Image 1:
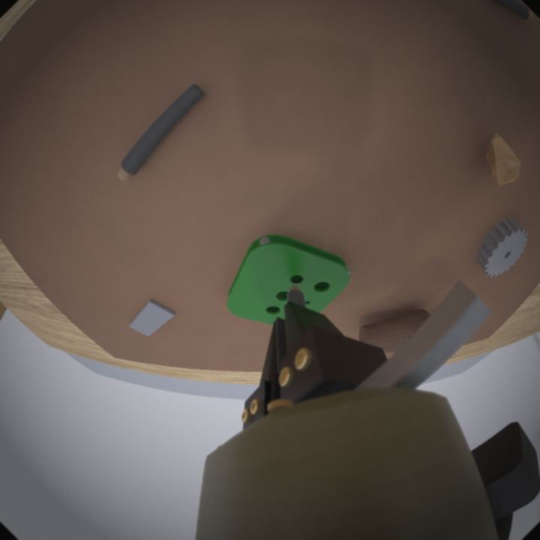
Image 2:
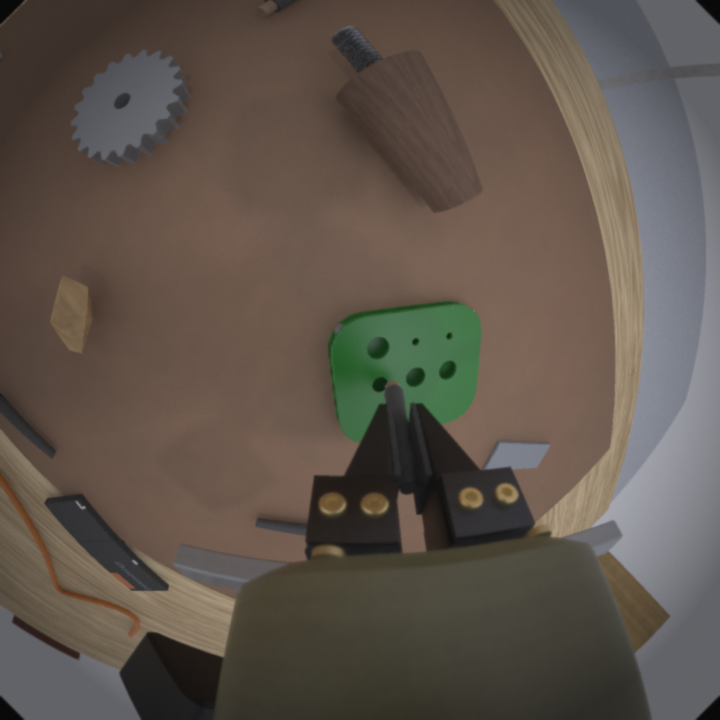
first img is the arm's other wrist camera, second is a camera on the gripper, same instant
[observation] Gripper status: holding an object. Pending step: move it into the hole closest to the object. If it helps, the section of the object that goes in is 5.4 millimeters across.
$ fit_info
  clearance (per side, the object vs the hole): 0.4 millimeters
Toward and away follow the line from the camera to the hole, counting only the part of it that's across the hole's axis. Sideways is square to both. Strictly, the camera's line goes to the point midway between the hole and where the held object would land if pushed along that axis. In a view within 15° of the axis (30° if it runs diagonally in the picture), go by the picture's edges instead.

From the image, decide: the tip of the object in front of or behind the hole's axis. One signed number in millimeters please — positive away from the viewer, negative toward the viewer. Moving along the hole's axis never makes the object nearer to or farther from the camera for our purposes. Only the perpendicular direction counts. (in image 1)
+3

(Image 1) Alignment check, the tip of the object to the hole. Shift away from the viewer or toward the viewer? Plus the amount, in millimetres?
3 mm toward

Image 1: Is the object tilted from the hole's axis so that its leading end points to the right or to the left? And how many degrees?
3° left

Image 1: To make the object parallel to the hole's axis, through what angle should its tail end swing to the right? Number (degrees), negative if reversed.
-3

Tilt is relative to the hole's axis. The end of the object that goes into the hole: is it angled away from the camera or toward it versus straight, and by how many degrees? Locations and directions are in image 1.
Away from the camera, 17°

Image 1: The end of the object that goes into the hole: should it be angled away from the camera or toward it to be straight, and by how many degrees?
Toward the camera, 17°

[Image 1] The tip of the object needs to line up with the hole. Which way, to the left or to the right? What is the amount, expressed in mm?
1 mm right

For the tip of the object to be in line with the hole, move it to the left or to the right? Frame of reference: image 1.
Right
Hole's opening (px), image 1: [296, 279]
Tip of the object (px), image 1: [294, 289]
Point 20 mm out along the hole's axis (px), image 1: [299, 312]
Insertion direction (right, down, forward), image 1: [0.02, -0.72, 0.69]
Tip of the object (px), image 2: [392, 386]
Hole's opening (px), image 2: [380, 384]
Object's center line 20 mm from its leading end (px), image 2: [398, 420]
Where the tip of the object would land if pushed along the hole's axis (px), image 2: [389, 382]
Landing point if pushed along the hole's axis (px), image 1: [294, 284]

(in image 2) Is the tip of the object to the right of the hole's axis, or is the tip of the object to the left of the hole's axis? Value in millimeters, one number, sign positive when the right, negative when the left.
+3

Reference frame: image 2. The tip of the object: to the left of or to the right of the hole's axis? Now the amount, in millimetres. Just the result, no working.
3 mm right
